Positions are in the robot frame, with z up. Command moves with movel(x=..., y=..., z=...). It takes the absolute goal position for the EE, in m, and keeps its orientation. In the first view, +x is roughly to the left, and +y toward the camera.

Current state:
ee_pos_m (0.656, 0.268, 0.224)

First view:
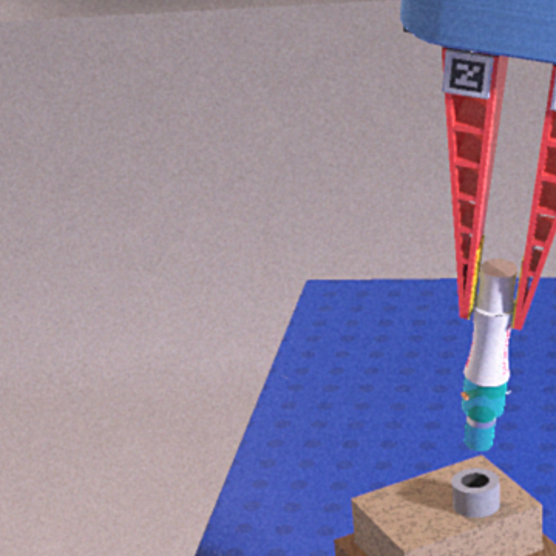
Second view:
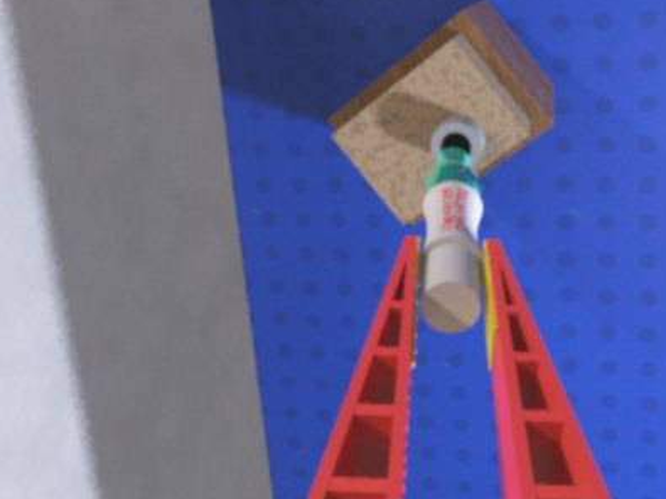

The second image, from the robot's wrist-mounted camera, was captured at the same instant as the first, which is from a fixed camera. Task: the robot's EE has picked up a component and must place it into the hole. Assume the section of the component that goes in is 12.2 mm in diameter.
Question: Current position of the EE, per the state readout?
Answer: (0.656, 0.268, 0.224)
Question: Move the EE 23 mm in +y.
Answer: movel(x=0.656, y=0.291, z=0.224)
